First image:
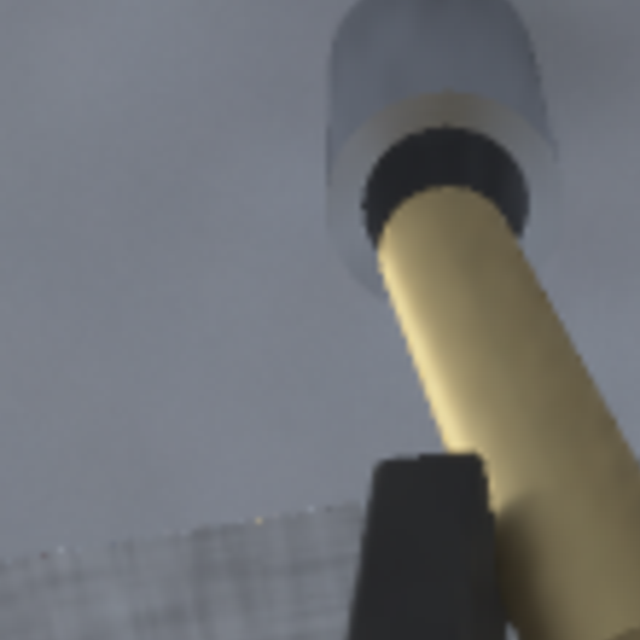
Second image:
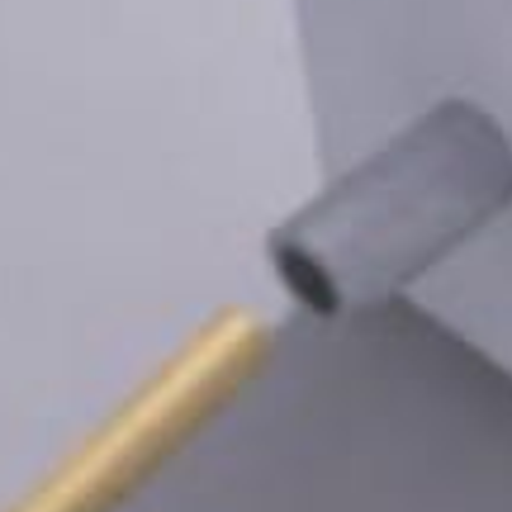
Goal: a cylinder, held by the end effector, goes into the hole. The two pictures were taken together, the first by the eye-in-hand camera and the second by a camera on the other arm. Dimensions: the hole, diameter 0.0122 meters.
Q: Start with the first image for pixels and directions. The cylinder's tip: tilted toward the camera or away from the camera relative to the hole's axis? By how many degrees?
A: 3 degrees away
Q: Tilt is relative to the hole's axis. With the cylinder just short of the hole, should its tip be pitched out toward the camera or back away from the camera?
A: Out toward the camera
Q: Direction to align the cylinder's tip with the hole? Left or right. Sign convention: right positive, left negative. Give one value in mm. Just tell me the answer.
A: +0.3
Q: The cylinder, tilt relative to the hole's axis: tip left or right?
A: Left
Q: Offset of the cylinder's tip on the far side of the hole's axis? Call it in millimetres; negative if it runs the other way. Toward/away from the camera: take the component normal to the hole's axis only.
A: -0.8
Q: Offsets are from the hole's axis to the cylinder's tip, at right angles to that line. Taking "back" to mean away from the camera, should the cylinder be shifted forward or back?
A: back
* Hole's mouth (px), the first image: [445, 205]
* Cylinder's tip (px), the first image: [446, 252]
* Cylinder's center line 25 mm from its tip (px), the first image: [503, 376]
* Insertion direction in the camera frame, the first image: [-0.07, -0.29, 0.95]
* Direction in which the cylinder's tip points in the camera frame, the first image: [-0.18, -0.22, 0.96]
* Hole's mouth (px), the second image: [308, 281]
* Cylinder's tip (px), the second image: [250, 330]
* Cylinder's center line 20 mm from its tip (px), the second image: [141, 434]
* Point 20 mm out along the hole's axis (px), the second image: [195, 367]
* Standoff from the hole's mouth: 11.2 mm
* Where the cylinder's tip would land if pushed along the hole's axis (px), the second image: [312, 283]
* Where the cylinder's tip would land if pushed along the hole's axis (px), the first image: [441, 196]
